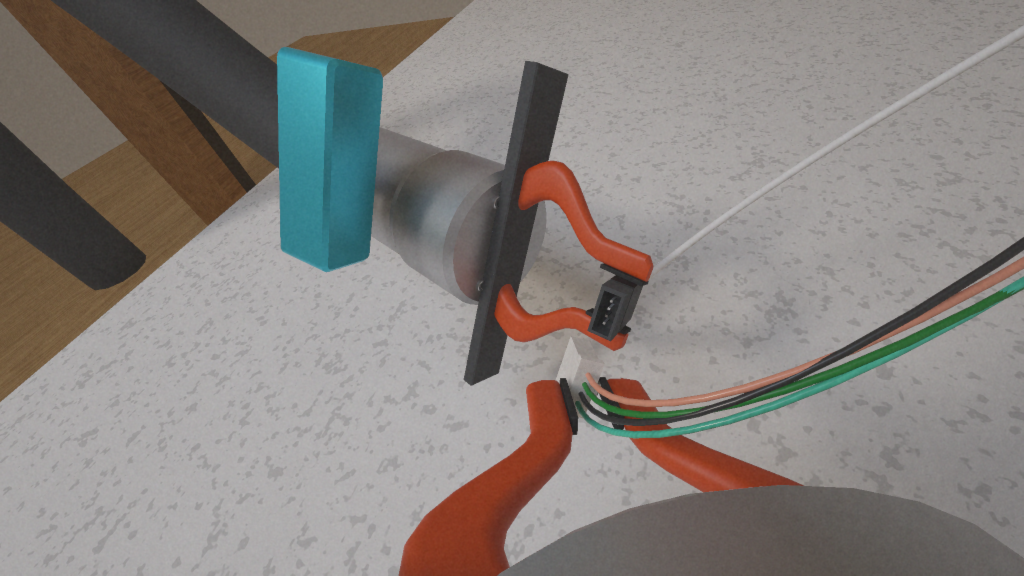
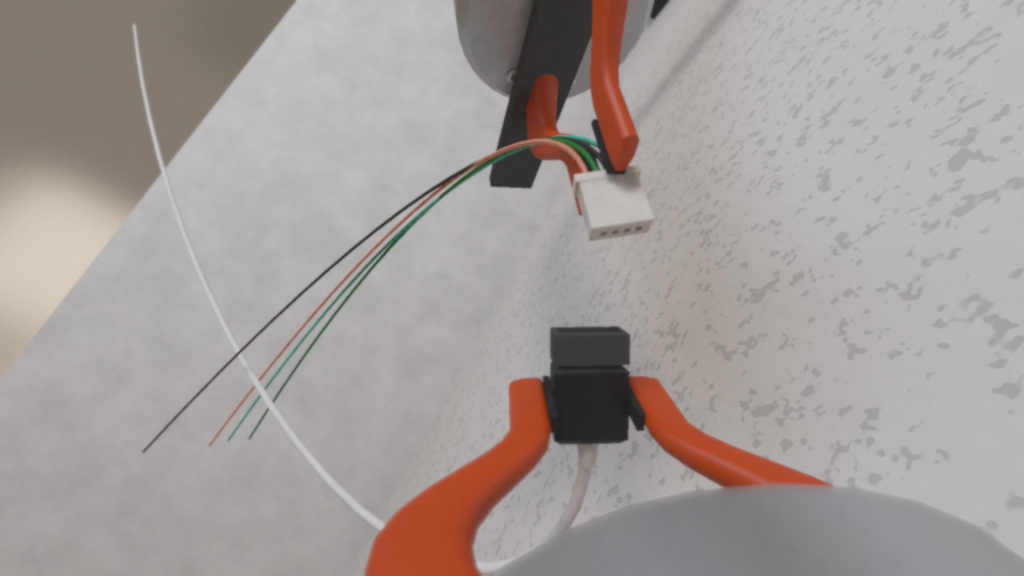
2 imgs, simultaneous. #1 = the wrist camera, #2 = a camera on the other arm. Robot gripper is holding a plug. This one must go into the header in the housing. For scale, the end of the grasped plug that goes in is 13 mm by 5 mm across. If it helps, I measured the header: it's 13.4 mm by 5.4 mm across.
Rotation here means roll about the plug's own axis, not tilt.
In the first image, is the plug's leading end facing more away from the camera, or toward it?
away
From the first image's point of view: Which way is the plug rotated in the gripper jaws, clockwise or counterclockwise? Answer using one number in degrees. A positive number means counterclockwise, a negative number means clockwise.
-16
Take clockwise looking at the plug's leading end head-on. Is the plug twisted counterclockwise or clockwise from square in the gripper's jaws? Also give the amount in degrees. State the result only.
16° counterclockwise
